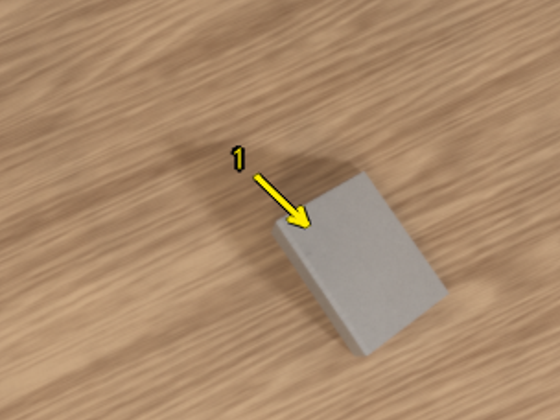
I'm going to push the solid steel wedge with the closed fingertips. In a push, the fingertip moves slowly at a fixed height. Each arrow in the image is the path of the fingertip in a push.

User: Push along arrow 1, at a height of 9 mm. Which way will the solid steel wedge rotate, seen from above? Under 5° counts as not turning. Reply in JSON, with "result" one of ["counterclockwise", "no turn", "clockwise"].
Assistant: {"result": "no turn"}
